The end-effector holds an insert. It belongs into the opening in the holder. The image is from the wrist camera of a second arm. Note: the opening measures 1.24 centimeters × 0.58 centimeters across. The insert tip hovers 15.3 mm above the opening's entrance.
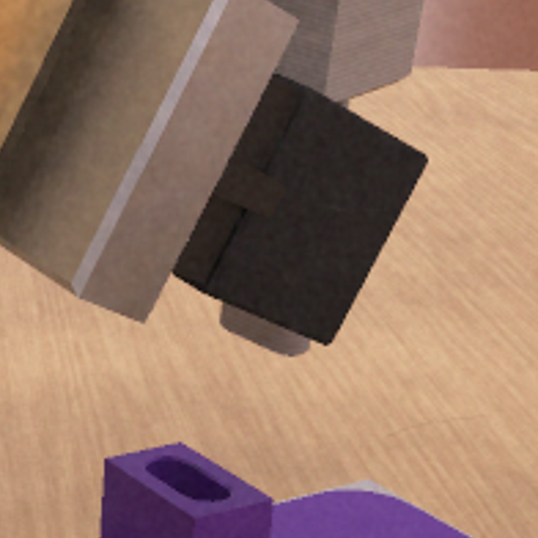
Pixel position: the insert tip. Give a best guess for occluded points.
x=263, y=336

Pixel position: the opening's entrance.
x=187, y=478

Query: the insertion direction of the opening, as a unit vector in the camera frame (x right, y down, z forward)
[-0.05, 0.94, 0.35]

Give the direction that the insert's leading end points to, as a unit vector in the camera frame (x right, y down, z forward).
[-0.06, 0.88, 0.47]

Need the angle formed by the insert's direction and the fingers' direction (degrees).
61°

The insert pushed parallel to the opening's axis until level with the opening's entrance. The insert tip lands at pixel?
x=251, y=456

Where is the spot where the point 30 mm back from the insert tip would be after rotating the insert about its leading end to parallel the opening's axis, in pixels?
x=289, y=80

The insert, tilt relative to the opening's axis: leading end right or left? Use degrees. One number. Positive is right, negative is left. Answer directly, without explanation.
-2

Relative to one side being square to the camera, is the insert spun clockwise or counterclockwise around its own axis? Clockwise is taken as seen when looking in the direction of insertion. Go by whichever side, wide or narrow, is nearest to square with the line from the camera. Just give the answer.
Clockwise

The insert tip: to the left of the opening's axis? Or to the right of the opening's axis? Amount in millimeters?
Right, 7.2 mm

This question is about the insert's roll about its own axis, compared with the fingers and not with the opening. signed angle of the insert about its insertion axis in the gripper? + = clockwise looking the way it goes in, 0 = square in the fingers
-15°

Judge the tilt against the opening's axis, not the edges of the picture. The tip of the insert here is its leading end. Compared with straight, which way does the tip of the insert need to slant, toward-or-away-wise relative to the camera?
Toward the camera

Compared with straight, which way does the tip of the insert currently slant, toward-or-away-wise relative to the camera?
Away from the camera

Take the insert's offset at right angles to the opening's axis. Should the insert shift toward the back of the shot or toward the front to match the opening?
Toward the front

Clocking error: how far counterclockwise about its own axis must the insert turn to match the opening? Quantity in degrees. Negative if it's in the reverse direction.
-15
